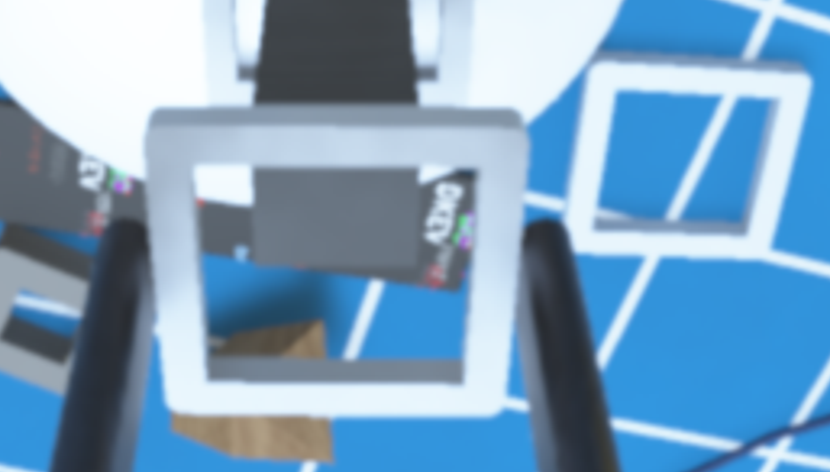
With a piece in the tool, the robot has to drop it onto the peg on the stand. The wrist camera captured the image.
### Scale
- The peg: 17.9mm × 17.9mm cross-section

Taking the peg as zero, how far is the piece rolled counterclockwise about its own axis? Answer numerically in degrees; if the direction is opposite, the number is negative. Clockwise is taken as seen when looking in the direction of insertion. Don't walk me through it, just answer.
0
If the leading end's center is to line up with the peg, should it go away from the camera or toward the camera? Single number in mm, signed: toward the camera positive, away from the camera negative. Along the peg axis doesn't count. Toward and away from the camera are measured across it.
5.2
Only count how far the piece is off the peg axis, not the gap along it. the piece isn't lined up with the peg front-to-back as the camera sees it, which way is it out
back, away from the camera
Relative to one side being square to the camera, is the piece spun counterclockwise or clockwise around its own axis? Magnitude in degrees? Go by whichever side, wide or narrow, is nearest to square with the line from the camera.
1 degree counterclockwise
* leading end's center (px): [335, 256]
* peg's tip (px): [335, 200]
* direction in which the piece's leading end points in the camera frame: [0.01, -0.59, 0.81]
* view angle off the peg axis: 35 degrees
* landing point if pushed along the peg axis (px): [335, 239]
